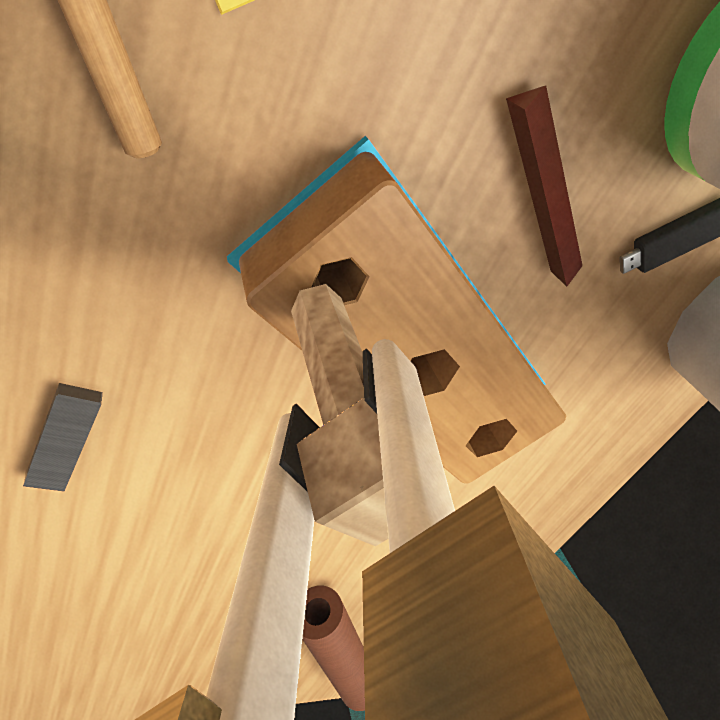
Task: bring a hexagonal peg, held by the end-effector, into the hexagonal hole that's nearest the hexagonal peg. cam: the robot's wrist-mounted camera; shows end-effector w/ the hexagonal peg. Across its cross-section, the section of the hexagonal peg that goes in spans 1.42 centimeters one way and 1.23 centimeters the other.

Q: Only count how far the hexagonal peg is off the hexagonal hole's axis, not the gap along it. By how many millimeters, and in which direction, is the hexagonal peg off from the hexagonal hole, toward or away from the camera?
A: 2.2 mm away from the camera
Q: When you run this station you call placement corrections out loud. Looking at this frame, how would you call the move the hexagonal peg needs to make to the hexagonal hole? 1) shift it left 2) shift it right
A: 2
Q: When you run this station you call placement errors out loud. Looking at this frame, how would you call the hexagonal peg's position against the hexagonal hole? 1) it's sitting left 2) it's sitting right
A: 1
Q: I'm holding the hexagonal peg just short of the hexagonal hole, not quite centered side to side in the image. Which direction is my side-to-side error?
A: Leftward.
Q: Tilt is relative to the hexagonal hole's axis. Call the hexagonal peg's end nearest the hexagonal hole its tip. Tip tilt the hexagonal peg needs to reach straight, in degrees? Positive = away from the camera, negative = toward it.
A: +5.1°
